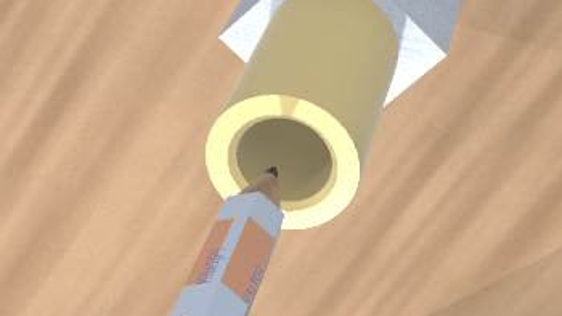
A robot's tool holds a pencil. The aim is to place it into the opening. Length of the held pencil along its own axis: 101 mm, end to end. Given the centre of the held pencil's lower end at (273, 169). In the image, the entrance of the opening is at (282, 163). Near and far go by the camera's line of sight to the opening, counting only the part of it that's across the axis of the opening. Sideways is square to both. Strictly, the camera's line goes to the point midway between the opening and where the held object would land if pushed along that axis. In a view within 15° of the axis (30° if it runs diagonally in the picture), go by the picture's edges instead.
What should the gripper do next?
It's lined up and straight, so slide it straight in.
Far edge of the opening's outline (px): (266, 200)
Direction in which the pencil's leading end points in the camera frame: [0.00, -0.52, 0.86]
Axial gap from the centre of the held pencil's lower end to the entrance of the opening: 4 mm
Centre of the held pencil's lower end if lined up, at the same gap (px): (275, 180)
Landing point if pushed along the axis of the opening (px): (281, 152)
